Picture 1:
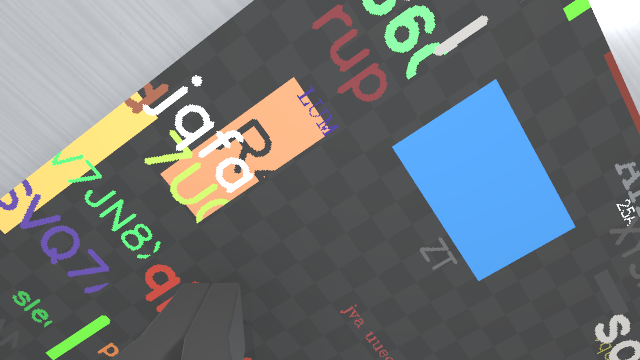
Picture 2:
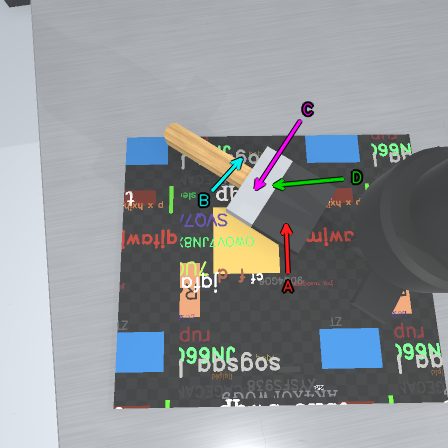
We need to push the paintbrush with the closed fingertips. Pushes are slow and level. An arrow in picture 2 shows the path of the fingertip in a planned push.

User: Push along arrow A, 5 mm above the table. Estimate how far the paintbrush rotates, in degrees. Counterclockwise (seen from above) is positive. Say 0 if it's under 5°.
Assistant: 13
